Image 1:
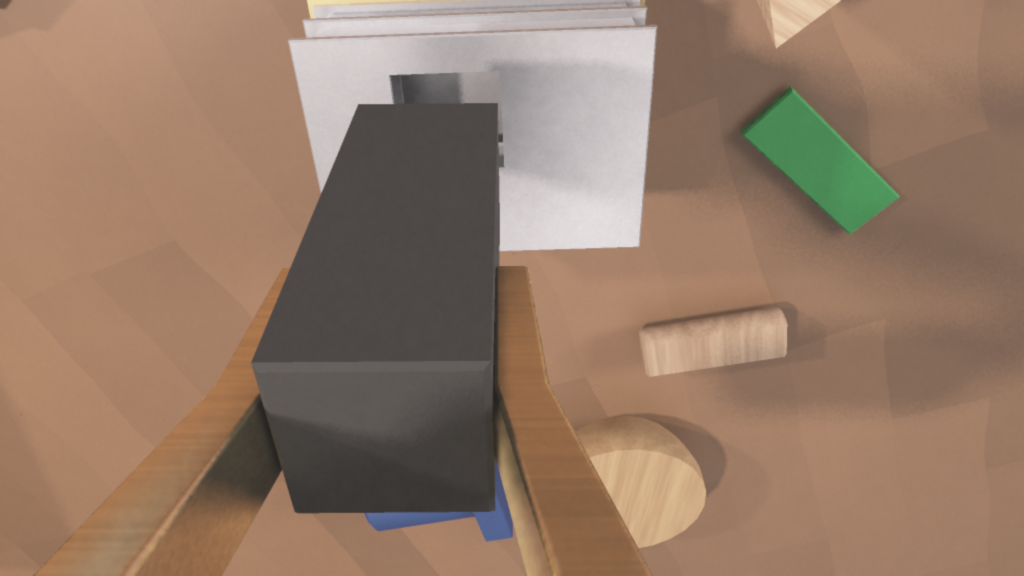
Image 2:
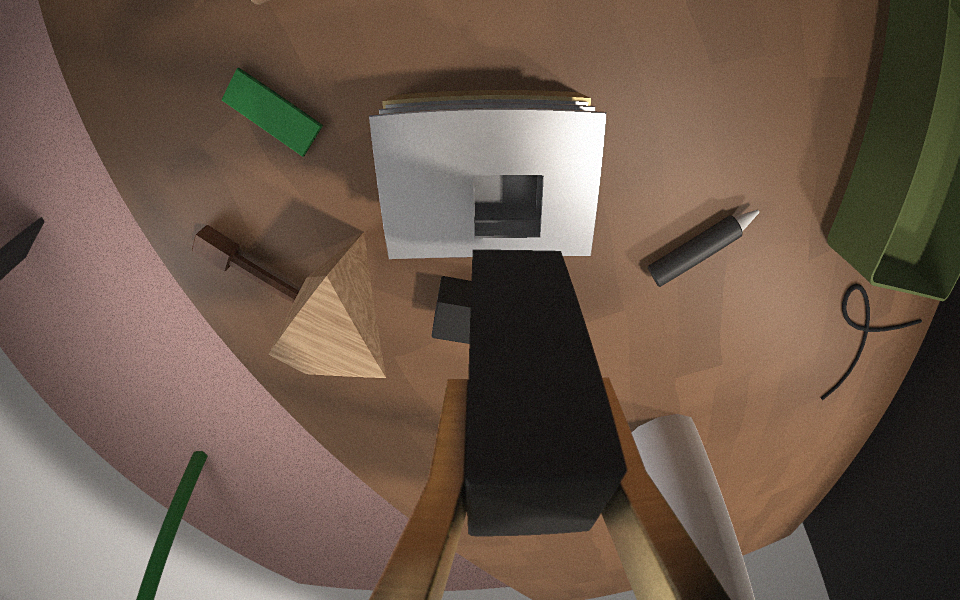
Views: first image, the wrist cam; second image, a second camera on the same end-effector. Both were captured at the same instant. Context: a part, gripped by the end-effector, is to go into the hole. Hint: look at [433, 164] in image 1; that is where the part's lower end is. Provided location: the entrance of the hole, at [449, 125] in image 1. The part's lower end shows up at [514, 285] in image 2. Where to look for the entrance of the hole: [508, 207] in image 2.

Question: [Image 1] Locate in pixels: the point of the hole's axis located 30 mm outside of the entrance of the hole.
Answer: [439, 186]
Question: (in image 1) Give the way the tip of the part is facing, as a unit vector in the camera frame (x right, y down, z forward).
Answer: [0.00, -0.59, 0.80]
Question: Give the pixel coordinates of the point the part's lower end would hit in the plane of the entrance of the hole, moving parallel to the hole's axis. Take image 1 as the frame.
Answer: [446, 88]
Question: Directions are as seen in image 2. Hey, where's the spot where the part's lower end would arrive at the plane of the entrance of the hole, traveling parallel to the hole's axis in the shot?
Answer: [507, 229]
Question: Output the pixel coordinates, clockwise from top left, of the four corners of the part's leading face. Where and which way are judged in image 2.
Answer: [475, 250], [557, 251], [548, 316], [475, 316]
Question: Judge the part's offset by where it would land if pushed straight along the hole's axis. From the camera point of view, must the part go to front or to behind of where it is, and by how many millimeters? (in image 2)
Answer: To front, 8.8 mm
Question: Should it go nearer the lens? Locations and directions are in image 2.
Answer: Yes
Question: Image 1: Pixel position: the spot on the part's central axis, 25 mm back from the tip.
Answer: [420, 236]
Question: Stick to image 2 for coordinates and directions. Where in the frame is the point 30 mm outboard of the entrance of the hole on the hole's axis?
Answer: [514, 246]
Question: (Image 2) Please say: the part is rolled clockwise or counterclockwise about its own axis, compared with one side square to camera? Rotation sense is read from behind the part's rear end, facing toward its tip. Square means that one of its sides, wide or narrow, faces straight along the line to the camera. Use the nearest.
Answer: Clockwise
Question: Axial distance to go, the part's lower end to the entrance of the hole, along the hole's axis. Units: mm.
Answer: 37.8 mm
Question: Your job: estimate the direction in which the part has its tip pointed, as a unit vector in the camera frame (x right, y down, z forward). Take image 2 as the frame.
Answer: [0.00, -0.59, 0.81]
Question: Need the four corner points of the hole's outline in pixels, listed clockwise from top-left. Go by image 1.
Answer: [388, 75], [499, 71], [504, 171], [402, 174]
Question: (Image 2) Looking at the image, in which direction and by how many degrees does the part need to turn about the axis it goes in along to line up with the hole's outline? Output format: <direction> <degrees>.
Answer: counterclockwise 2
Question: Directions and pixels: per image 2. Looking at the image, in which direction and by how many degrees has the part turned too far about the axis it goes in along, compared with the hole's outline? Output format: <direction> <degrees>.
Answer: clockwise 2
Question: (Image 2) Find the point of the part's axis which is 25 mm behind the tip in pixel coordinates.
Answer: [521, 342]
